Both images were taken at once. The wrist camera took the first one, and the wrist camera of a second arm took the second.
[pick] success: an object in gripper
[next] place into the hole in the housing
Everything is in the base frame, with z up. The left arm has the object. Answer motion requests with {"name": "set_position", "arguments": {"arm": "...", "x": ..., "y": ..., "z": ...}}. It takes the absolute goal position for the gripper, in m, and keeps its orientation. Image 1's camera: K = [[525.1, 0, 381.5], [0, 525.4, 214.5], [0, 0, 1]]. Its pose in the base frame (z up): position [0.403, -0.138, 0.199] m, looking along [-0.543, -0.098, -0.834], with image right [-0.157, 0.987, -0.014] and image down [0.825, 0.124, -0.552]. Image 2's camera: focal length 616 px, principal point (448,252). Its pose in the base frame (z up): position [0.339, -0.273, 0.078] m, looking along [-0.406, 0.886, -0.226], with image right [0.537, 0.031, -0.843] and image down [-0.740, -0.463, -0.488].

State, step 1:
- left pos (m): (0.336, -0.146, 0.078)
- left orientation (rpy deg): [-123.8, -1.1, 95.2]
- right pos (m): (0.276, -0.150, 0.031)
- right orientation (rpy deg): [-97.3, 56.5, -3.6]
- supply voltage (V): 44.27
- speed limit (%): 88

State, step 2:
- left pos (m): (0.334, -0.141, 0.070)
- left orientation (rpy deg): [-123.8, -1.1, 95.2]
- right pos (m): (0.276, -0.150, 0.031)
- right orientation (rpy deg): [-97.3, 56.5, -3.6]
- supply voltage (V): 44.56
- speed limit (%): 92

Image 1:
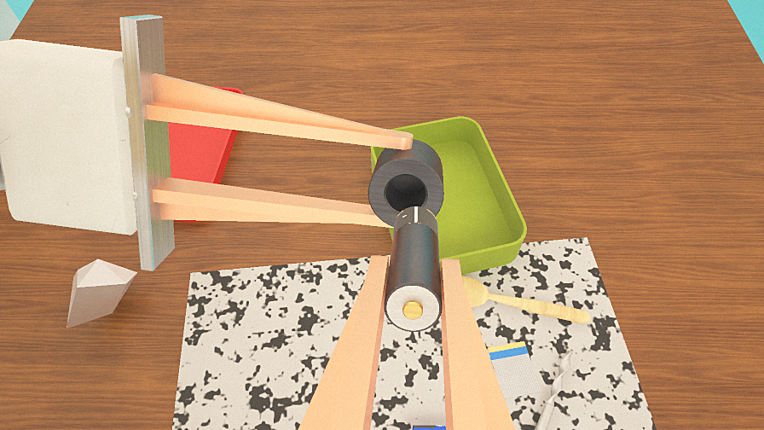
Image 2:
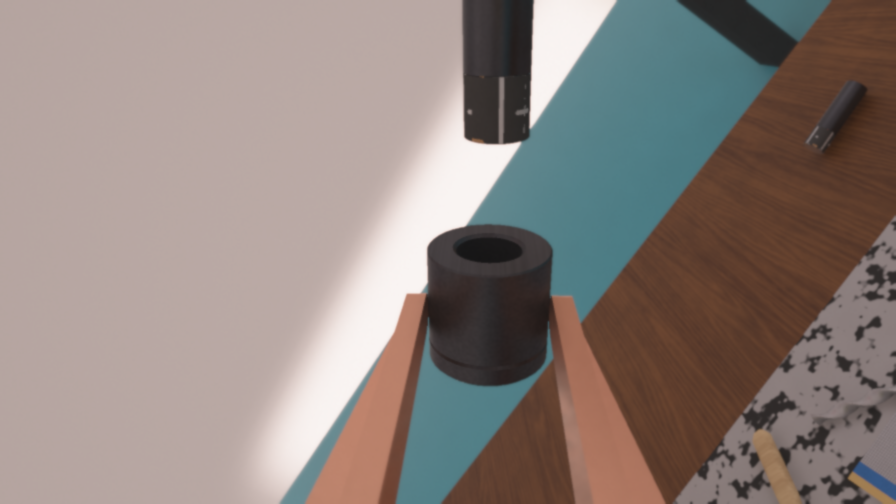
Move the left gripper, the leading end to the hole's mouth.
{"name": "set_position", "arguments": {"arm": "left", "x": 0.314, "y": -0.147, "z": 0.058}}
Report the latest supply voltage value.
44.56 V
